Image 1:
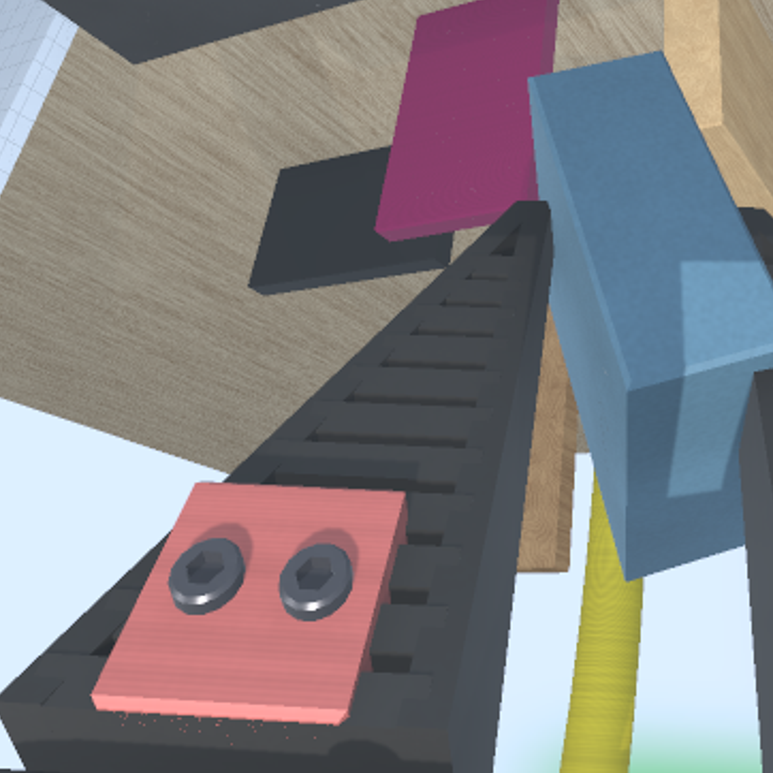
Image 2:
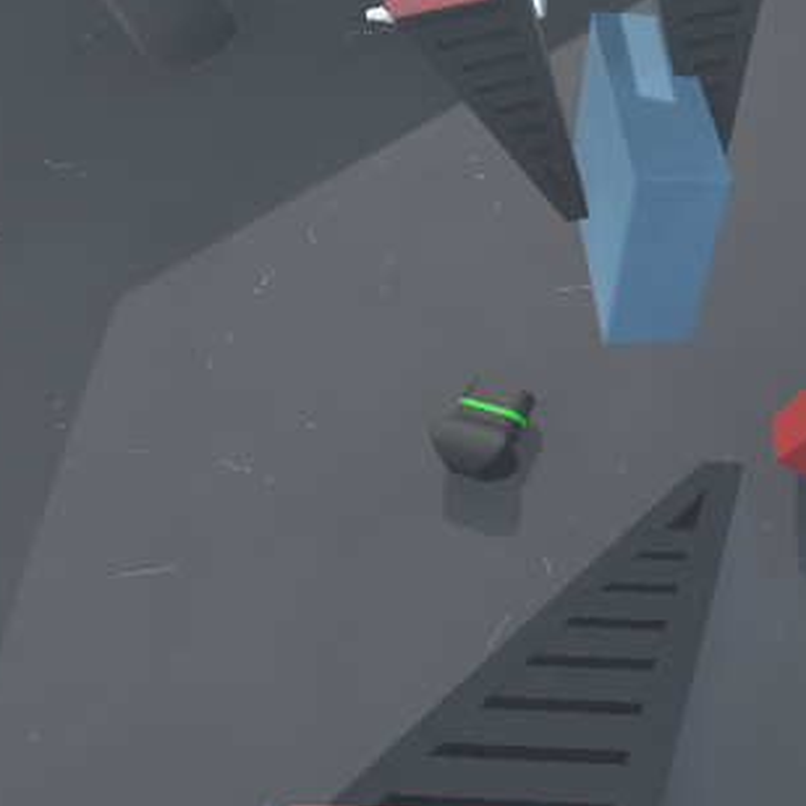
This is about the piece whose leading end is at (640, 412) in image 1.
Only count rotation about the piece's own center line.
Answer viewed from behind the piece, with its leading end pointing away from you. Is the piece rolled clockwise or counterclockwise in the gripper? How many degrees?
counterclockwise, 18 degrees
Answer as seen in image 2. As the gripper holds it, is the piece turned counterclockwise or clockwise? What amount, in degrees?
clockwise, 18 degrees
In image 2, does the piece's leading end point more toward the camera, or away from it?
toward
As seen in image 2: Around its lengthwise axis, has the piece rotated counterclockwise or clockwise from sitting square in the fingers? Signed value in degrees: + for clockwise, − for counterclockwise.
18
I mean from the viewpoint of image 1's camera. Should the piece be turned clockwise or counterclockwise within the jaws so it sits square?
clockwise
